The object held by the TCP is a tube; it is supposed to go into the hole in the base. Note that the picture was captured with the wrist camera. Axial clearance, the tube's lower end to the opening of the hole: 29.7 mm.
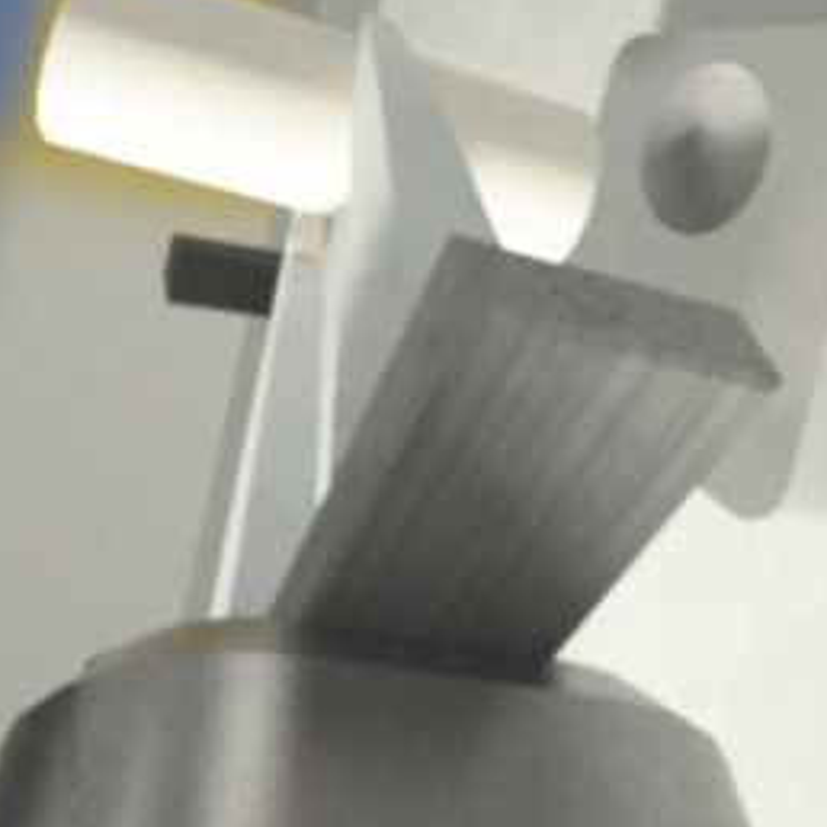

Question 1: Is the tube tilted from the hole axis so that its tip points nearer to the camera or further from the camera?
nearer
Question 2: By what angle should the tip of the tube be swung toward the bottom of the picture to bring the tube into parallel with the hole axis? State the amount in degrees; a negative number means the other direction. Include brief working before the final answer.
Tip at (554, 187)
50 mm back along its center line: (353, 128)
If it were straight, that would be at (354, 141)
The difference has a component of 11.4 px toward the top of the picture
At about 4.57 px/mm, that's 11.4 / 4.57 = 2.5 mm
Its back end leans asin(2.5 / 50) = 3° that way, so its tip points toward the bottom of the picture
=> -3
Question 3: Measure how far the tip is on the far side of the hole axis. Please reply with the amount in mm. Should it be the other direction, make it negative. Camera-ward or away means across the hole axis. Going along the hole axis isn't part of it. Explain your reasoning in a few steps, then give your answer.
Tip at (554, 187), hole at (699, 148)
Gap along the axis ≈ 29.7 mm
Pushed straight in, it lands at (655, 211)
Its miss has a component of 26.5 px further from the camera
Scale that way ≈ 2.81 px/mm
Offset = 26.5 / 2.81 = 9.4 mm
=> 9.4
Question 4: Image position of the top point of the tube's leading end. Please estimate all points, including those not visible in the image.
(578, 107)
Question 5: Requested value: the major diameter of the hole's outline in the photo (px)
176
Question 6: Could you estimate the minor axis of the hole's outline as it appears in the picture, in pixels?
123
